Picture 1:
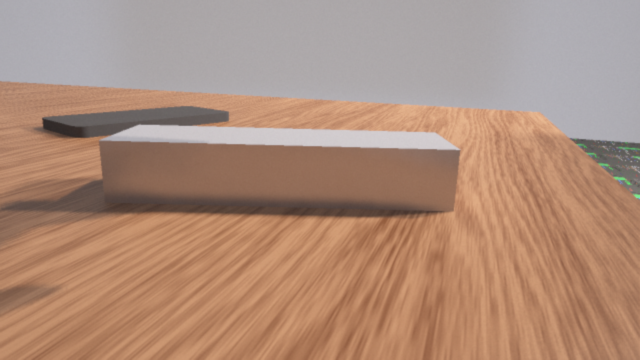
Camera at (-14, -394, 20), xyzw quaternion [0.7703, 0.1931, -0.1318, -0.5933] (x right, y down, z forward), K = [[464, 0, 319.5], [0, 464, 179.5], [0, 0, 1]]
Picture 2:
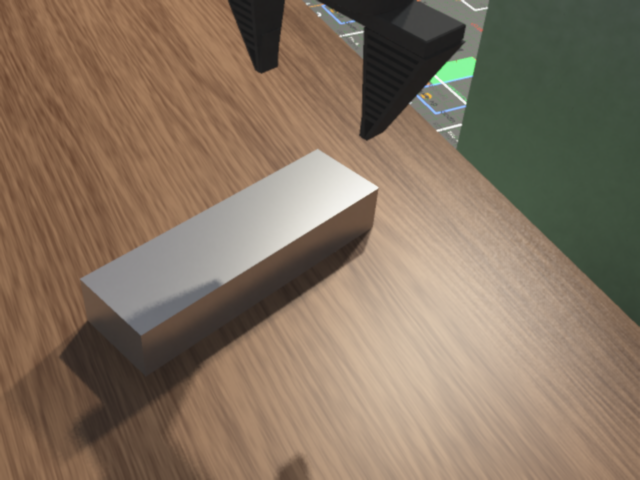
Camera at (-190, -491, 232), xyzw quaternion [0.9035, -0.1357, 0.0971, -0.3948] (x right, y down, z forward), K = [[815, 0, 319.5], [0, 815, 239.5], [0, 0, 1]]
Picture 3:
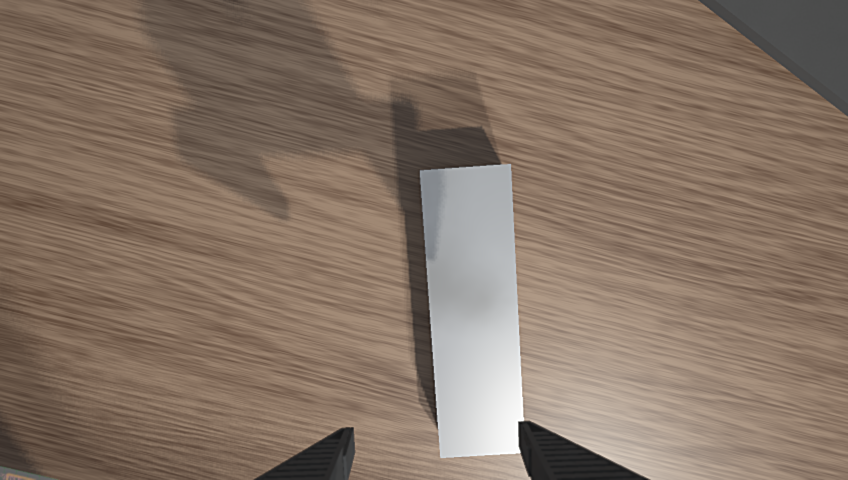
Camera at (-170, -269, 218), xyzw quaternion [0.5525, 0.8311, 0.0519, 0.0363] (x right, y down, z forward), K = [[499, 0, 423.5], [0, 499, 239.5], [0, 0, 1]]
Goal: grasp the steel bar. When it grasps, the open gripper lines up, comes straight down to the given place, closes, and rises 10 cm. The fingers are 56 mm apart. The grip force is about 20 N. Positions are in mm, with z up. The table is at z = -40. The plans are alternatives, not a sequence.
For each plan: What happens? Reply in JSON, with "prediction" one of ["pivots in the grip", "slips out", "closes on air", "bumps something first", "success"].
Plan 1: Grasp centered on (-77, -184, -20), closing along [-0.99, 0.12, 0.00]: {"prediction": "slips out"}
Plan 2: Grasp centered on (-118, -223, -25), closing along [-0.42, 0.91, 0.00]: {"prediction": "success"}
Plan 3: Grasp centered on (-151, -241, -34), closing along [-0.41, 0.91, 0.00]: {"prediction": "pivots in the grip"}
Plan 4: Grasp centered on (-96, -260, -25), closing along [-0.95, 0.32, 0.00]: {"prediction": "bumps something first"}
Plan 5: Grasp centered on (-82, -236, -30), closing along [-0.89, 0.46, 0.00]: {"prediction": "bumps something first"}
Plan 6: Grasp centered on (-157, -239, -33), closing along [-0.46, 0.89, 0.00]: {"prediction": "pivots in the grip"}
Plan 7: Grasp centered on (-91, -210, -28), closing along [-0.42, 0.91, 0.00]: {"prediction": "pivots in the grip"}
